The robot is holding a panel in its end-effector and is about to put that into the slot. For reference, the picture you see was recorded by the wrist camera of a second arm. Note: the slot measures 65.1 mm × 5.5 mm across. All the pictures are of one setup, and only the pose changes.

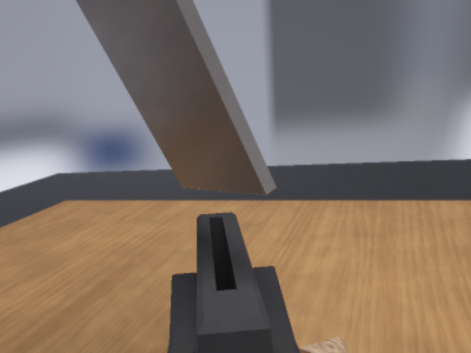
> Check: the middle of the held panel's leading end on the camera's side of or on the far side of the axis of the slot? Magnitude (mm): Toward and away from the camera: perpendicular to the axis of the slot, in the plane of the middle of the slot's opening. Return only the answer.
camera's side, 2 mm
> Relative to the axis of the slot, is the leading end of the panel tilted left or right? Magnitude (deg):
right, 24°
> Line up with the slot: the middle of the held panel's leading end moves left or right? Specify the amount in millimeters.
left, 1 mm
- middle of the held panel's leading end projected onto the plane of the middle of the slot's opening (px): (222, 248)

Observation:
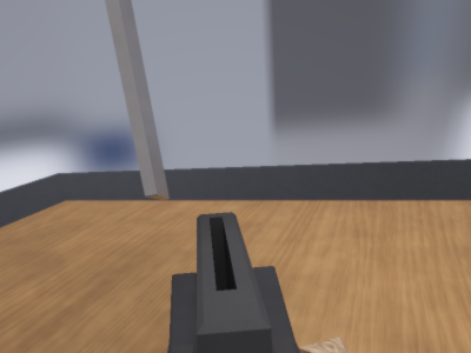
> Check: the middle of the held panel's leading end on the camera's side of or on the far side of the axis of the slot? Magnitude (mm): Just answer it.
far side, 11 mm
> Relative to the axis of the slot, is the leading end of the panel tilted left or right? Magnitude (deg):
right, 4°
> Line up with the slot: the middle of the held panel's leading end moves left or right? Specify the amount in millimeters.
right, 19 mm
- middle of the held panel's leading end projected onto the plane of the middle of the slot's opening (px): (166, 240)

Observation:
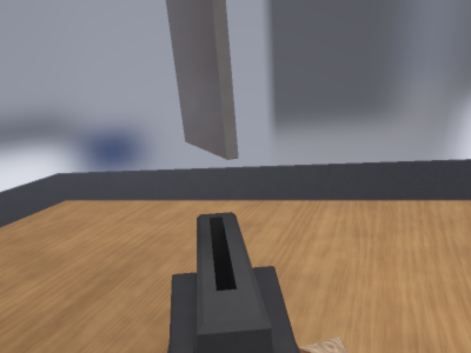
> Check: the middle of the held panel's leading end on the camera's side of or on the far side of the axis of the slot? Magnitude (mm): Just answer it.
far side, 12 mm
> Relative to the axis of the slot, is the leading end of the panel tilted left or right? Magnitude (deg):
right, 2°
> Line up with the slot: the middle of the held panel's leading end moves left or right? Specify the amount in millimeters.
right, 2 mm
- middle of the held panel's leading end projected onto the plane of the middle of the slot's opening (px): (212, 234)

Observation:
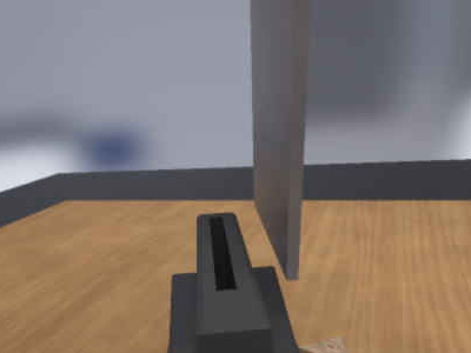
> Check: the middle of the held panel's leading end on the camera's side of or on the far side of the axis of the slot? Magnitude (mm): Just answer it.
far side, 3 mm
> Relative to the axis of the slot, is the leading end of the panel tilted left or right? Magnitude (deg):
0°
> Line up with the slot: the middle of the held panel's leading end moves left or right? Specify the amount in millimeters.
left, 18 mm
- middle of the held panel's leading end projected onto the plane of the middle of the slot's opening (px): (271, 240)

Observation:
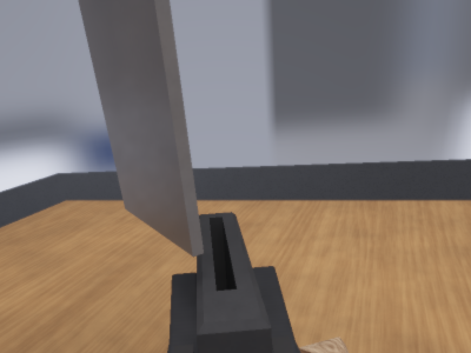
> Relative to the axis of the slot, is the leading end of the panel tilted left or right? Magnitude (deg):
right, 2°
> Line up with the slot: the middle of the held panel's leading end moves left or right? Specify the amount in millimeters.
right, 20 mm
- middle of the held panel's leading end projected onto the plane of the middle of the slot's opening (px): (160, 251)

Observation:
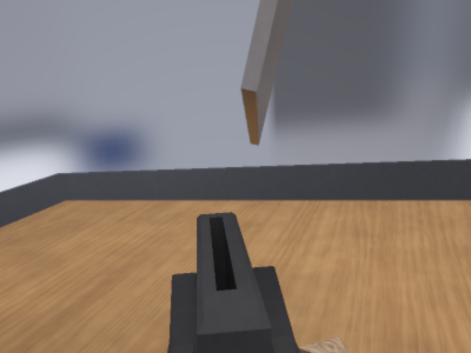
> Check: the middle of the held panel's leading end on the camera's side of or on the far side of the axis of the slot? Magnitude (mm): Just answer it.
camera's side, 9 mm
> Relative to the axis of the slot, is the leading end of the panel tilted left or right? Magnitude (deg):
left, 16°
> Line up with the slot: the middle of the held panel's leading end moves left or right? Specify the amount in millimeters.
left, 12 mm
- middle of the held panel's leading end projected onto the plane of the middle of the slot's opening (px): (255, 253)

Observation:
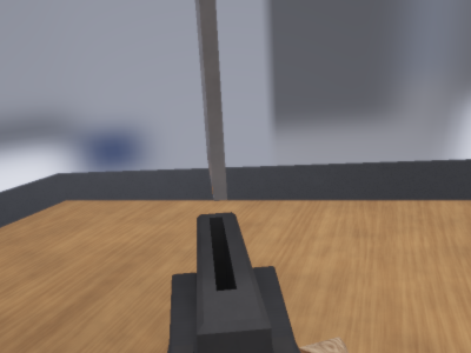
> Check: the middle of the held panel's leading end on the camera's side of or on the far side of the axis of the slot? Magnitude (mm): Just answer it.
0 mm
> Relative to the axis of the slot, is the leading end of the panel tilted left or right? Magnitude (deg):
0°
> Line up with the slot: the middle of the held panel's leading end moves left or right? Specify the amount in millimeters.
0 mm
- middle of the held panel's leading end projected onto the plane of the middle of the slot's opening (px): (220, 245)

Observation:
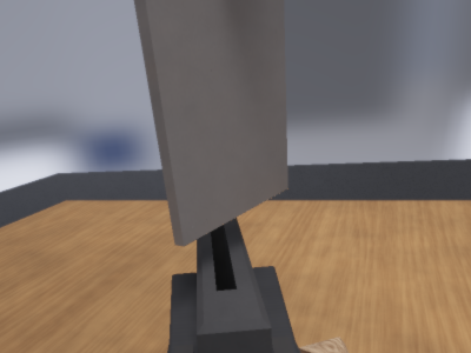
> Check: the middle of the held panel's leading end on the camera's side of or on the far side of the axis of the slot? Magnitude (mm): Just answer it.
0 mm
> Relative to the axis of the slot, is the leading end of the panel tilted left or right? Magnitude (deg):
right, 2°
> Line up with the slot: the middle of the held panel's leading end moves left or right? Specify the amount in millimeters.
left, 8 mm
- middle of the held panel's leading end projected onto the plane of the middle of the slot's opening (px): (242, 244)
